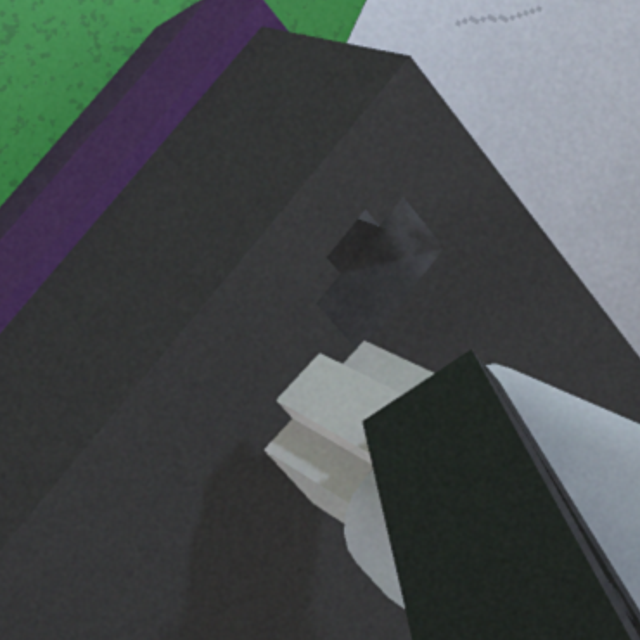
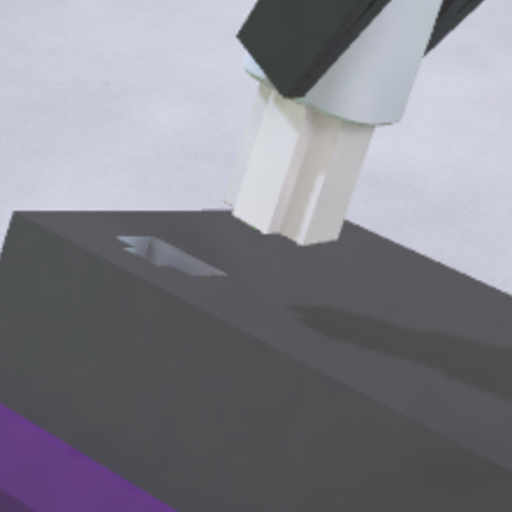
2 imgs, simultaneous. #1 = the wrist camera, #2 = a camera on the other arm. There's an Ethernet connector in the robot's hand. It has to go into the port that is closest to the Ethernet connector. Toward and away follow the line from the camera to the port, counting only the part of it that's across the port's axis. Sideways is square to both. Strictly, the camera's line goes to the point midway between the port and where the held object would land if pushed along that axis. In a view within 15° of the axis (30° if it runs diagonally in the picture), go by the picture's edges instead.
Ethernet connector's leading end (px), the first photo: (337, 421)
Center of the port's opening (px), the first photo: (381, 275)
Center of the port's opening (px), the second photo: (171, 255)
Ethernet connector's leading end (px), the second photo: (279, 221)
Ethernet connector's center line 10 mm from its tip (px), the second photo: (306, 138)
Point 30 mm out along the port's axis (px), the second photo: (249, 11)
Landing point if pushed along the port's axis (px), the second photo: (252, 303)
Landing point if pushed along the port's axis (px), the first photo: (262, 384)

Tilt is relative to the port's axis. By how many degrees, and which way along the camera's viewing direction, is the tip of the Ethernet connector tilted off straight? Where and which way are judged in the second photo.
7° away from the camera

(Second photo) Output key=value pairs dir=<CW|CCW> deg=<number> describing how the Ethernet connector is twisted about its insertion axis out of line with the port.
dir=CW deg=2

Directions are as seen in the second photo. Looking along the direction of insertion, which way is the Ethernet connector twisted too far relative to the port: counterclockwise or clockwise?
clockwise

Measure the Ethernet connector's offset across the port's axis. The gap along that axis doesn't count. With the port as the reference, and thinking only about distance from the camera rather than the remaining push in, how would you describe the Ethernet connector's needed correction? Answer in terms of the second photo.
Further from the camera

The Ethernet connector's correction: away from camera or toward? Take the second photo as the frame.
Away from the camera.
